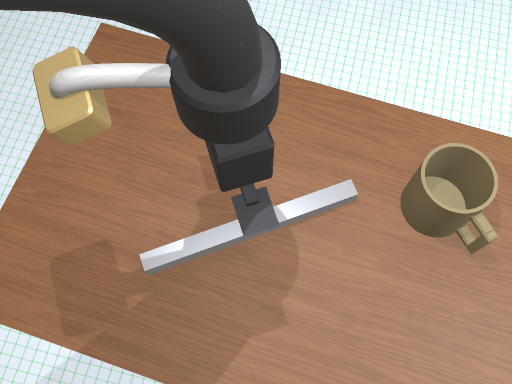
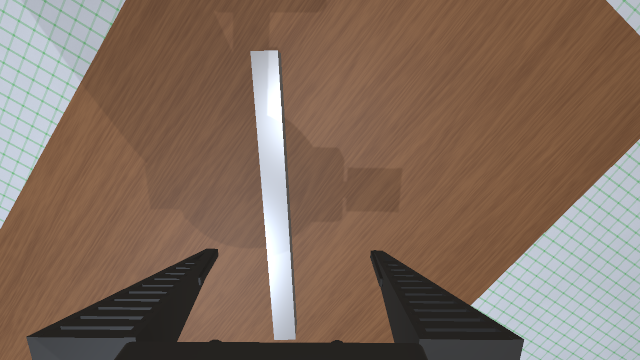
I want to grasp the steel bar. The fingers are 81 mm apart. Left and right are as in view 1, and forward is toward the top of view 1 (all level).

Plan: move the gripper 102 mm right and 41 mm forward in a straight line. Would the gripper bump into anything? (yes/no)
no
